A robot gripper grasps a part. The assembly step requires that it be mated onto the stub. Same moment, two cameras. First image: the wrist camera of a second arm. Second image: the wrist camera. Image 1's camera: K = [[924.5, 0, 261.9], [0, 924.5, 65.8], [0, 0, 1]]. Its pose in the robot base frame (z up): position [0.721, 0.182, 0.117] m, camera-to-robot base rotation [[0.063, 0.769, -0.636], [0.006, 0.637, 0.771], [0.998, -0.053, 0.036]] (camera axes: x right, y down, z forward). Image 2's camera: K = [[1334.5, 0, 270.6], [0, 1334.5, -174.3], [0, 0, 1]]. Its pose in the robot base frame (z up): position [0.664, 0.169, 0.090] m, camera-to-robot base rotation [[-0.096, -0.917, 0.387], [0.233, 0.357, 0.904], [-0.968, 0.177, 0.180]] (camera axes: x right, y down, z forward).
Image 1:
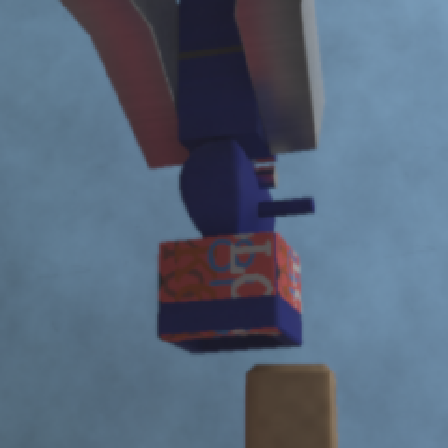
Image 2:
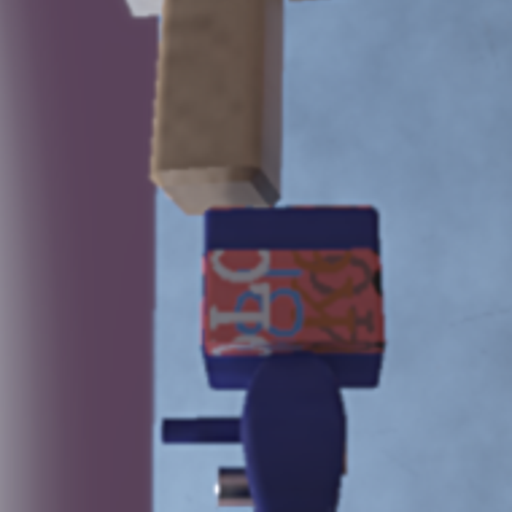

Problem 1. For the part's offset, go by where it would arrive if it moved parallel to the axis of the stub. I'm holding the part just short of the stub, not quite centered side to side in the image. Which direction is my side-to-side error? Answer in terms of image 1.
Leftward.

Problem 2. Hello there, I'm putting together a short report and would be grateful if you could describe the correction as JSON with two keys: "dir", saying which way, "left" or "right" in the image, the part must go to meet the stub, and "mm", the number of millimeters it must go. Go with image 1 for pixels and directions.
{"dir": "right", "mm": 6.6}

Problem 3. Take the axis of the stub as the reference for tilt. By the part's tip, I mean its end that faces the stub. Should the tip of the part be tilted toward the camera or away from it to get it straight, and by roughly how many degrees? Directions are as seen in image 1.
Toward the camera, 2°

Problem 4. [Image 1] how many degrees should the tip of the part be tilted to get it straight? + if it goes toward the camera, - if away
+2°

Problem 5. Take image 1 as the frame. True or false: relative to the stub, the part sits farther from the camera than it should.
True

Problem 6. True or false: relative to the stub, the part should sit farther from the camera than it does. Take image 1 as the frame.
False

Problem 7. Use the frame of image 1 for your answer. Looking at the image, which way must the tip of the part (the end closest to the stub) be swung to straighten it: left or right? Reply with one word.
left

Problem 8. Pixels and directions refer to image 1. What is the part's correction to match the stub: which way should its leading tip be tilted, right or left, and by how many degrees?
Left, 2 degrees

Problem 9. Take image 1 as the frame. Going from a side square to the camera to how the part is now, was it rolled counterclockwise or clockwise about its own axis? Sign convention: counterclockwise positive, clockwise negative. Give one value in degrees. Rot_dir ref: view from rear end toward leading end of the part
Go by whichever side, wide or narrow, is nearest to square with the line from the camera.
-14

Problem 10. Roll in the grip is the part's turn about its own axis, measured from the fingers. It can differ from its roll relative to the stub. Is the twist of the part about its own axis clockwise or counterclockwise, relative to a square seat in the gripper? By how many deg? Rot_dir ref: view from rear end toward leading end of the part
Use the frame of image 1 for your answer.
counterclockwise, 2°

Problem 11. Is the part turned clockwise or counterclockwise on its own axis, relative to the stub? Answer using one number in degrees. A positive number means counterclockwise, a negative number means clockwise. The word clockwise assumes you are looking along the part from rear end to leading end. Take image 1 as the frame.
-13

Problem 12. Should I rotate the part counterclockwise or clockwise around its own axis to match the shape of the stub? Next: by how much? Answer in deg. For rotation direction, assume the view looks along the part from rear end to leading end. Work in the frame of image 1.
counterclockwise, 13°

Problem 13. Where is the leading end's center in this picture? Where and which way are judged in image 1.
[232, 342]

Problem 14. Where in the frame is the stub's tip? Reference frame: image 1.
[289, 369]

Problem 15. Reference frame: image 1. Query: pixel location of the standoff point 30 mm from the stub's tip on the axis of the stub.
[286, 132]

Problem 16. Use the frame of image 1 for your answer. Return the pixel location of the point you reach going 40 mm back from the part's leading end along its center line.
[227, 42]

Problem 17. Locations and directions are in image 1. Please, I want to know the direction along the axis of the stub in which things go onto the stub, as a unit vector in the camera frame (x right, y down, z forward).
[0.00, 0.89, -0.45]

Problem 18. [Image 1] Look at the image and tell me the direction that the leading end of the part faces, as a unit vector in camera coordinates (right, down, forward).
[0.03, 0.91, -0.42]

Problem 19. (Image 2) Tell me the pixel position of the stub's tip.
[216, 199]

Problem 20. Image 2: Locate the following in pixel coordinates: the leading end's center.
[291, 235]

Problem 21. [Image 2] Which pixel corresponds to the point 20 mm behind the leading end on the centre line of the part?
[294, 485]

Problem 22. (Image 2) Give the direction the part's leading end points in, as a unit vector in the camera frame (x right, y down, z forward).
[0.00, -0.80, 0.60]

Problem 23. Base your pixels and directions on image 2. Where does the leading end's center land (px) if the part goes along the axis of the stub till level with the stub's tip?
[292, 198]

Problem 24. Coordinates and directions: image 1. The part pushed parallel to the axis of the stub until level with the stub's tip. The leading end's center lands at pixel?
[232, 371]

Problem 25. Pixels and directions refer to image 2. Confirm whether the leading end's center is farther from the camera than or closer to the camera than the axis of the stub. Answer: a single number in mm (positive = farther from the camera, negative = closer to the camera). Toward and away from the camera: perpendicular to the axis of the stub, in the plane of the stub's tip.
-0.6
